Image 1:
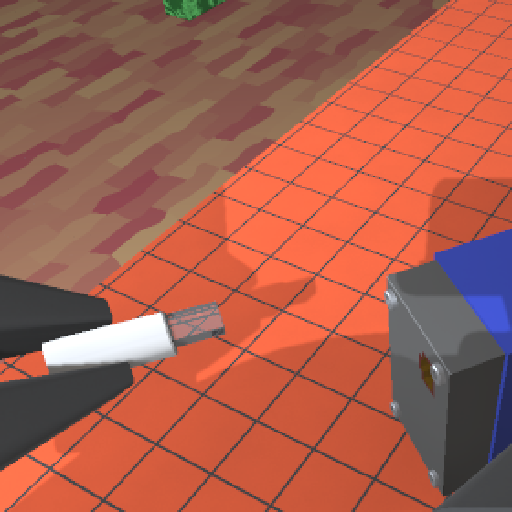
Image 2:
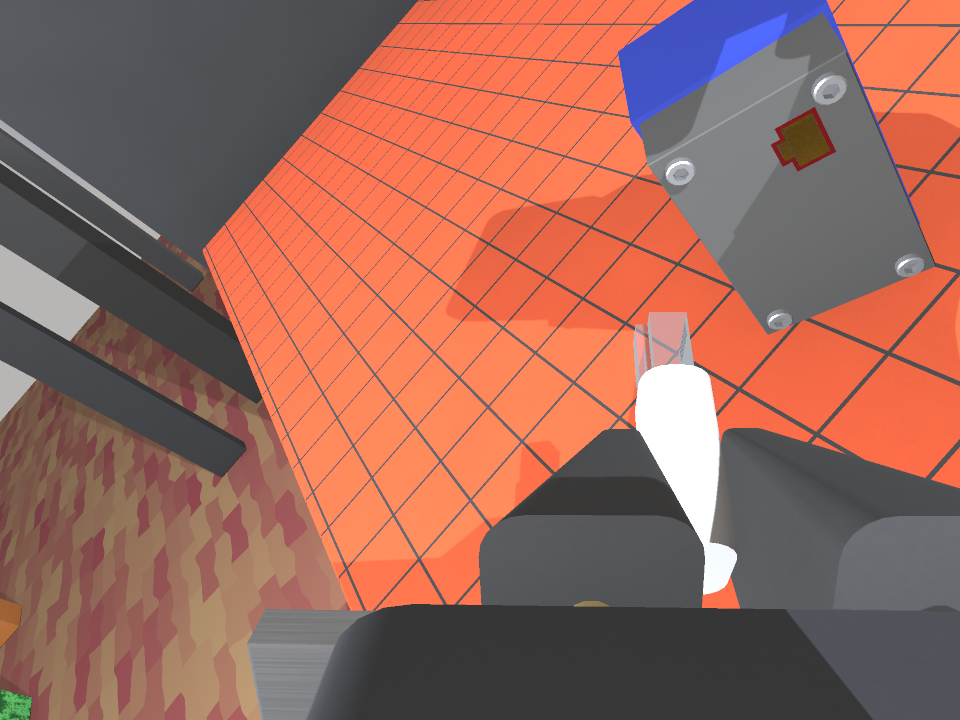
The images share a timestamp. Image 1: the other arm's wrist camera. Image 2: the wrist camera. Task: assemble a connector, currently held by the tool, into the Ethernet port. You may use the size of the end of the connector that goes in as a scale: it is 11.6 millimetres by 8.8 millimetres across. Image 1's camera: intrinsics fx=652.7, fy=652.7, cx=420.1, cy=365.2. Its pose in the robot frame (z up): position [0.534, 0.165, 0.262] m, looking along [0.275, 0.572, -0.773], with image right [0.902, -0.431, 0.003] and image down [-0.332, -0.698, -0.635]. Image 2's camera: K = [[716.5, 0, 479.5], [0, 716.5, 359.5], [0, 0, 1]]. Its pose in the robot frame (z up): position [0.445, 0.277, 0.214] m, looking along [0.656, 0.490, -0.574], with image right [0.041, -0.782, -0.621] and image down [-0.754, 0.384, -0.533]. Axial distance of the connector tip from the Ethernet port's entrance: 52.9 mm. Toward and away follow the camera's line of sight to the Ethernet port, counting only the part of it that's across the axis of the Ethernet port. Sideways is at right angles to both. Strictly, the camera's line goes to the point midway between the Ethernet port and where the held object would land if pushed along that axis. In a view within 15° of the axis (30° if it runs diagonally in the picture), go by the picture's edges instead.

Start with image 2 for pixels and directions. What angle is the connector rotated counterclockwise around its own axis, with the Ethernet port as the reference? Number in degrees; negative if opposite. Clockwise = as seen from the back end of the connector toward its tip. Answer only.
-33.8
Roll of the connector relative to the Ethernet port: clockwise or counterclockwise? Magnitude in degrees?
Clockwise, 33.8°
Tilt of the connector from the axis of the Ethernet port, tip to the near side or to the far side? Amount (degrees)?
Far side, 1.5°
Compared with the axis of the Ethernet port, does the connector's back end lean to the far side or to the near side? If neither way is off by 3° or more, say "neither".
neither
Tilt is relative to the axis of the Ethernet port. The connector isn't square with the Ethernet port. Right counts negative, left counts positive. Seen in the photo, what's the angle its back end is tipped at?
2.2°
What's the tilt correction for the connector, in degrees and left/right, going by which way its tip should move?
2.2° left
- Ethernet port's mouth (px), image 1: x=428, y=374
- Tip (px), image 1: x=221, y=320
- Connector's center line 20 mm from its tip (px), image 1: x=153, y=338
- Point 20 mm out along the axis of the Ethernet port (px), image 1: x=369, y=396
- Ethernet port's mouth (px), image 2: x=805, y=140
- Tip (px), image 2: x=664, y=333
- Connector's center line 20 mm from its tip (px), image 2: x=673, y=418
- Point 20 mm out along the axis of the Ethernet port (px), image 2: x=830, y=193
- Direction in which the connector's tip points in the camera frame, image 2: [0.09, -0.75, 0.66]
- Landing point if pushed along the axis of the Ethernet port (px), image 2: x=635, y=170
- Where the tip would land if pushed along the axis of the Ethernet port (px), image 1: x=382, y=269
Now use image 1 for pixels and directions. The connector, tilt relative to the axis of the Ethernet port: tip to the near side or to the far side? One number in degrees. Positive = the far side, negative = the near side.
+0.2
